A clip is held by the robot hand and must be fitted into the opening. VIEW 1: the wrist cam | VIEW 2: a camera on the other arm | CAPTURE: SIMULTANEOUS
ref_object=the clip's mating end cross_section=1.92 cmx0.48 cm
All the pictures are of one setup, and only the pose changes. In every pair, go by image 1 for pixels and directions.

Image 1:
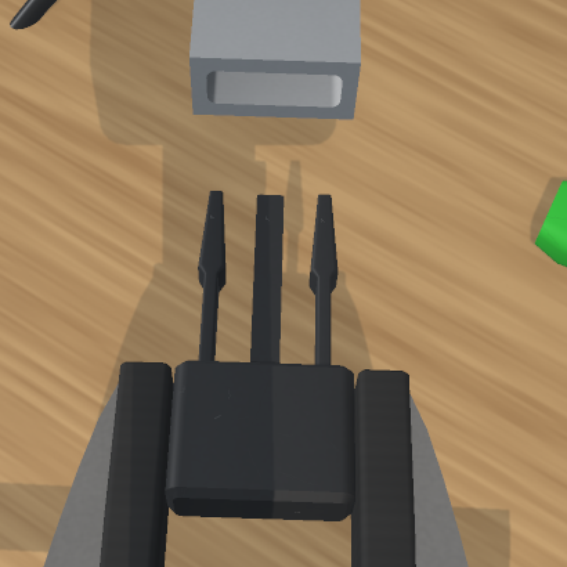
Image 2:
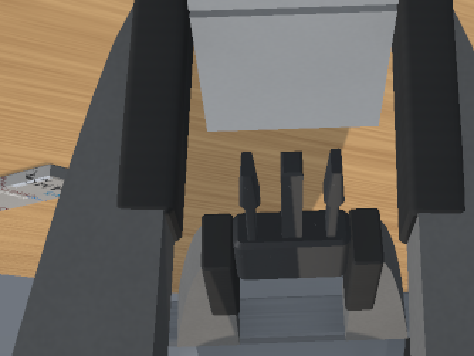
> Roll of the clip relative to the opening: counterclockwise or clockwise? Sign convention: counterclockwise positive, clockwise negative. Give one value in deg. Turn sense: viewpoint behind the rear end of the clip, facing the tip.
0.0

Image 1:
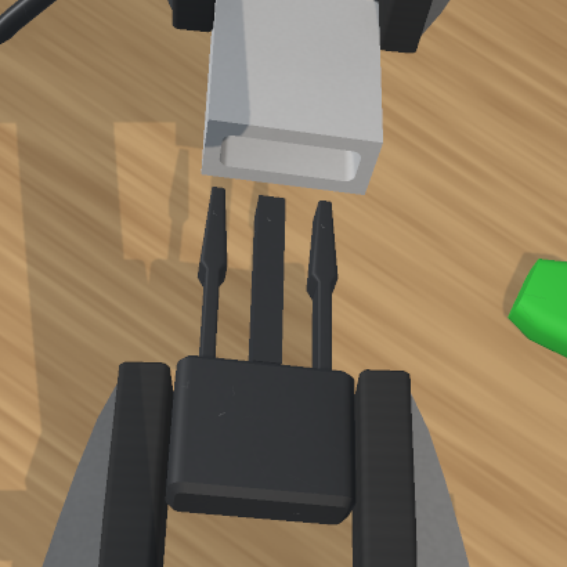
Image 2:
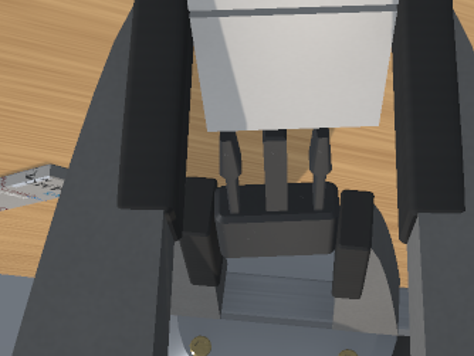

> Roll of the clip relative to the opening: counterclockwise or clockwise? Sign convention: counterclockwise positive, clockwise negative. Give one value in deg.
-0.2

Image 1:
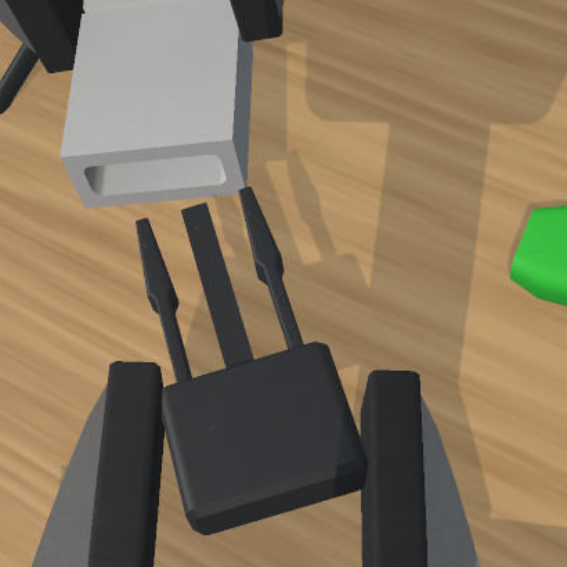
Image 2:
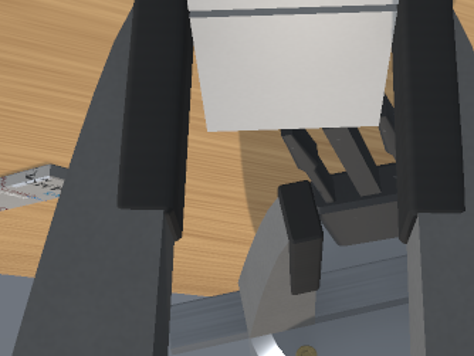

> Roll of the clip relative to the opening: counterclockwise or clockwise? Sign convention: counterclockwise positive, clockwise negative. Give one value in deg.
-1.4

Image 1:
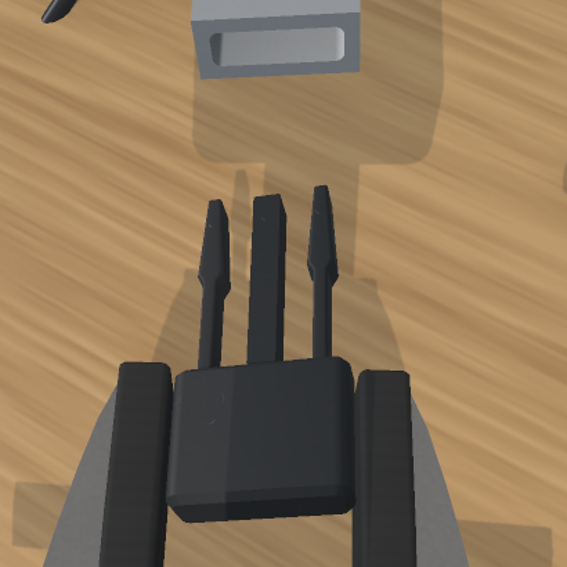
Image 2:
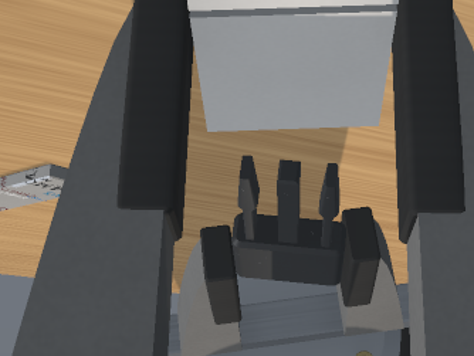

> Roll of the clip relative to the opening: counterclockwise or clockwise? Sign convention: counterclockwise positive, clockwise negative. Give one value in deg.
+8.0

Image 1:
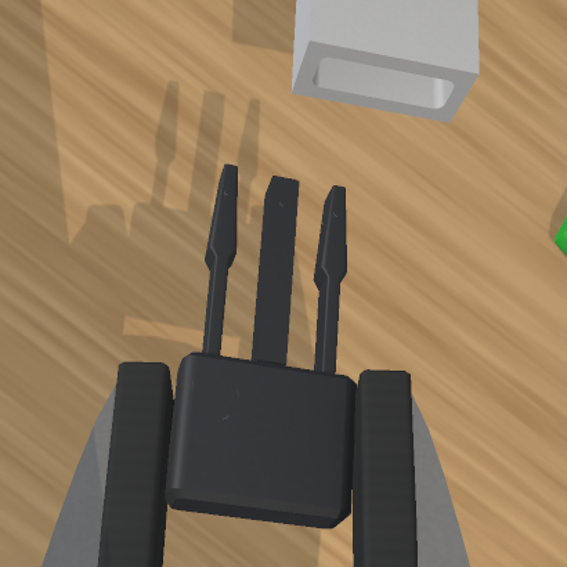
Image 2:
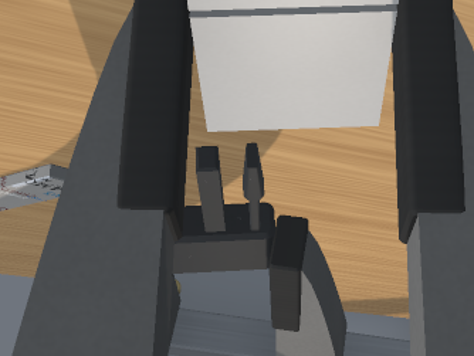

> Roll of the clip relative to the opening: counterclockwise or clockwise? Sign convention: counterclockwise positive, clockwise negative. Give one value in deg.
-1.1

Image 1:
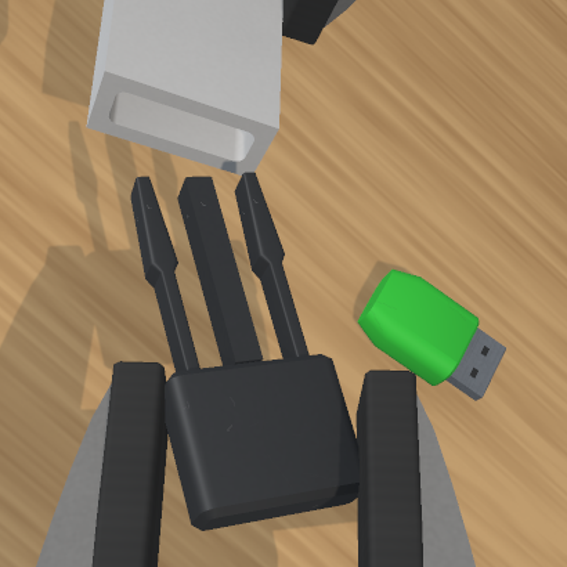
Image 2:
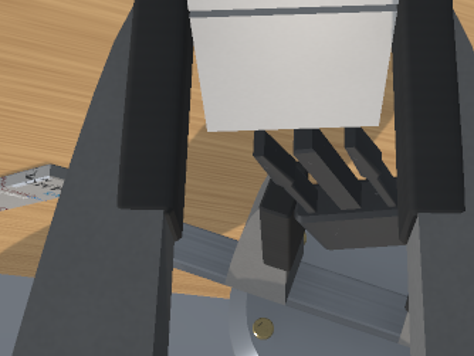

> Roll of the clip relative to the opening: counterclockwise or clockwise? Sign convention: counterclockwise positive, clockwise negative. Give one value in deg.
+5.1
